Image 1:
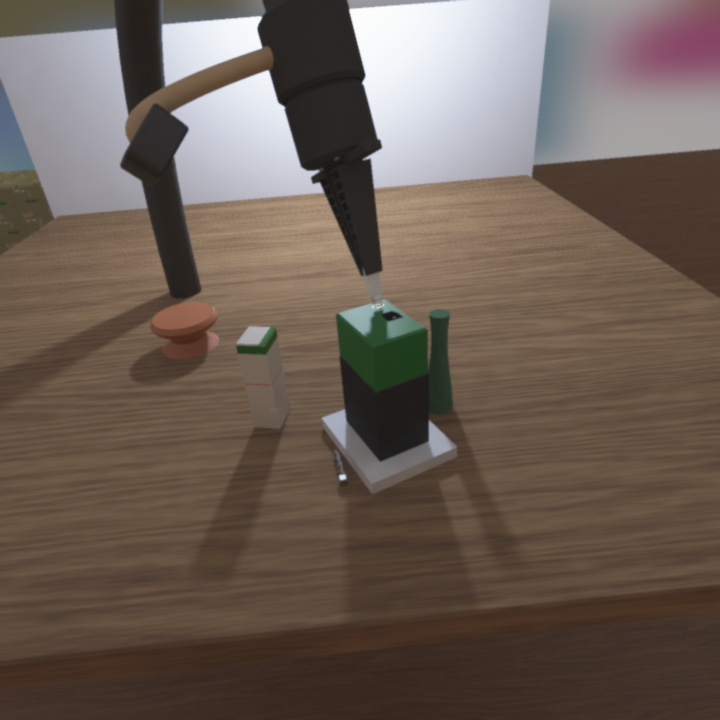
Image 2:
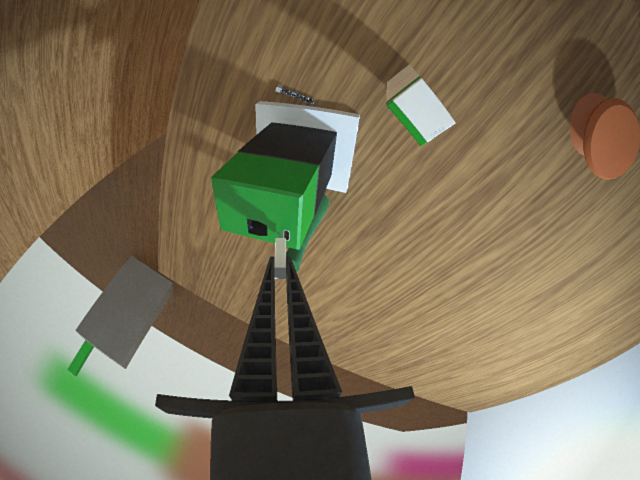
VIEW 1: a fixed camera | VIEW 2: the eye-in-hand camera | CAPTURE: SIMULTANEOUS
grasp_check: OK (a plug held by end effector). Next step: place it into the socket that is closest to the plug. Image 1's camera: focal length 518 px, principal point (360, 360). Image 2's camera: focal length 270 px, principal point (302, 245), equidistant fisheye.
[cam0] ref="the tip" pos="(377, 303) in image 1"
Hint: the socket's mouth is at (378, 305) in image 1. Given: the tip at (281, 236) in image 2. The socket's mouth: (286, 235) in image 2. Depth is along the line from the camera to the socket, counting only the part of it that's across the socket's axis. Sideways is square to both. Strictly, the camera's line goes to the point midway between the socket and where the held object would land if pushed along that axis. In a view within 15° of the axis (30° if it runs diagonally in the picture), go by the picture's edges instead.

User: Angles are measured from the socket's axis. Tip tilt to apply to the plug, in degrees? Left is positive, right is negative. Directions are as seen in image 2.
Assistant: -18°
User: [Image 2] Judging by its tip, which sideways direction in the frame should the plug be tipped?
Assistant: Right
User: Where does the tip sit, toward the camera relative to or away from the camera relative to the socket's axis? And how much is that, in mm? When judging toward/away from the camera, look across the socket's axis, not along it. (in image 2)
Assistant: Toward, 0.7 mm
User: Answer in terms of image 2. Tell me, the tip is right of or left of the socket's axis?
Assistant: Left
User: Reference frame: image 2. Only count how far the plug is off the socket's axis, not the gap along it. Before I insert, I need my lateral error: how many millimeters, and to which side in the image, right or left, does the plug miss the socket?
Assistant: 2.9 mm, left
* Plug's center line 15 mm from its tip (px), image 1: (373, 285)
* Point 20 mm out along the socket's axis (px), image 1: (376, 282)
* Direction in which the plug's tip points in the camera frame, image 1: [0.22, 0.94, 0.25]
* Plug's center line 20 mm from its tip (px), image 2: (280, 259)
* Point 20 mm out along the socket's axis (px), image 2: (275, 257)
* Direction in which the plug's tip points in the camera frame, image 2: [-0.04, -0.71, 0.70]
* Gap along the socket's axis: 3.4 mm
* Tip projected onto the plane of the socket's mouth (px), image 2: (282, 232)
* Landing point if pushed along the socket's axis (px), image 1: (378, 307)
